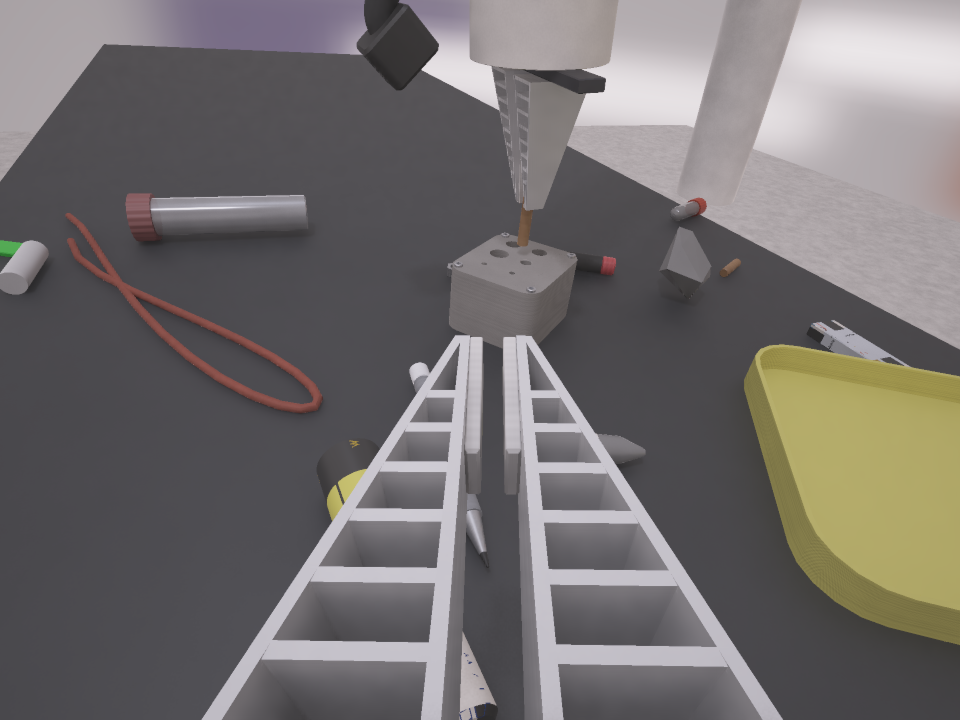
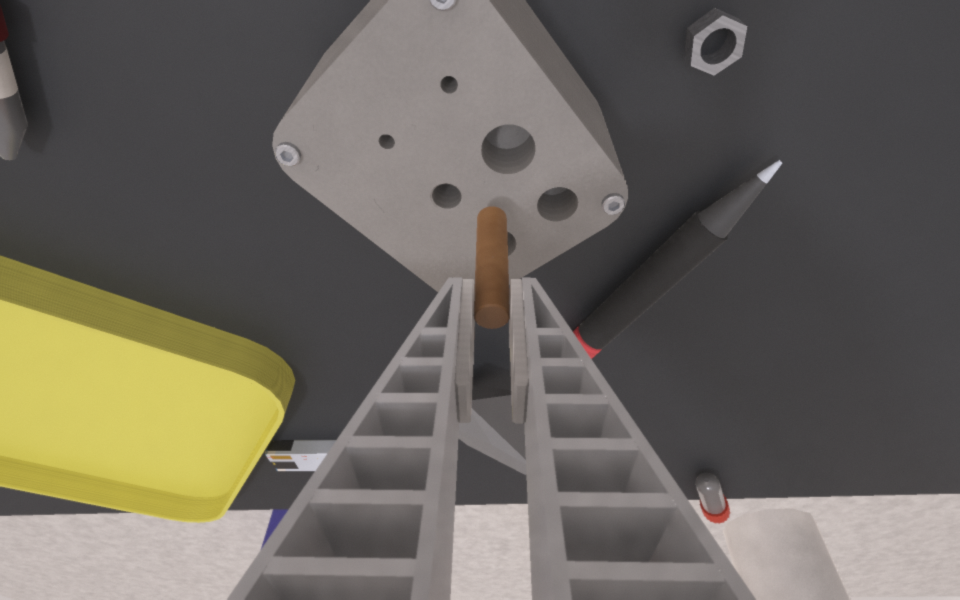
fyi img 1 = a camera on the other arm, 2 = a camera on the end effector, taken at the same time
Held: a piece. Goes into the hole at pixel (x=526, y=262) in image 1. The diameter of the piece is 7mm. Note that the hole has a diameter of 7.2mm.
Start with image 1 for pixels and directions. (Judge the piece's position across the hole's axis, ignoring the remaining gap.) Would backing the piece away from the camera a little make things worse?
Yes

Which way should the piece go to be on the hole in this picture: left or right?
right

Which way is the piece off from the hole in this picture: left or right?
left
